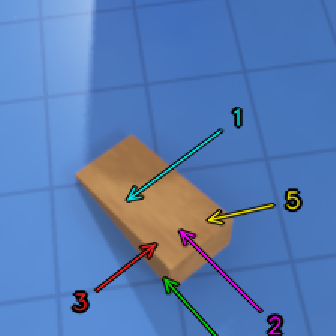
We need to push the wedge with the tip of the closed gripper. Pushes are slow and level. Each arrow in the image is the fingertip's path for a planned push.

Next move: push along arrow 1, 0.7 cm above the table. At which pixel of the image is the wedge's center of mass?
(162, 215)

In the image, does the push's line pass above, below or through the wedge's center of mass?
Above it

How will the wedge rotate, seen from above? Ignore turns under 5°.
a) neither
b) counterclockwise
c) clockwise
b
